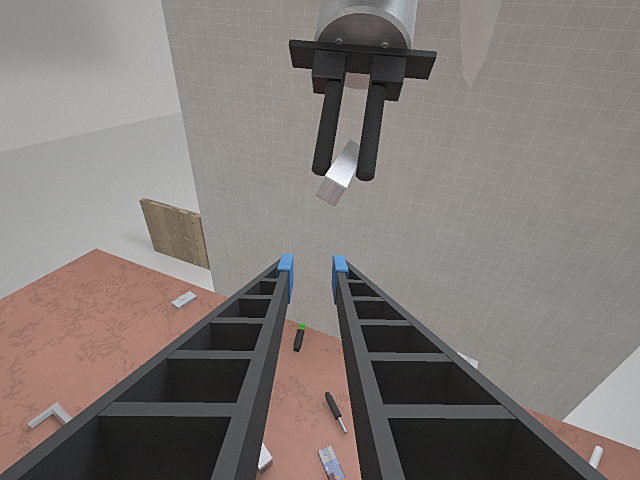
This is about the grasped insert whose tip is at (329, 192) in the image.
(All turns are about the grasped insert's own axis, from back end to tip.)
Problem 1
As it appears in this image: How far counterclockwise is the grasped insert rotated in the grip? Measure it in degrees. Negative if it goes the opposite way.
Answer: -22
